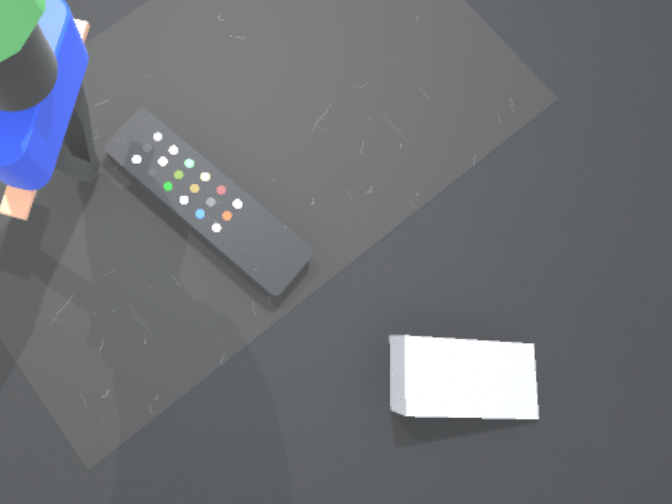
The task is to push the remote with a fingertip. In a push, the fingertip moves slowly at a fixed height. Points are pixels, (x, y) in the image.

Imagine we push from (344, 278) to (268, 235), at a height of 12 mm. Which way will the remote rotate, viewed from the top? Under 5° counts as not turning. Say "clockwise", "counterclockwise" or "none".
none
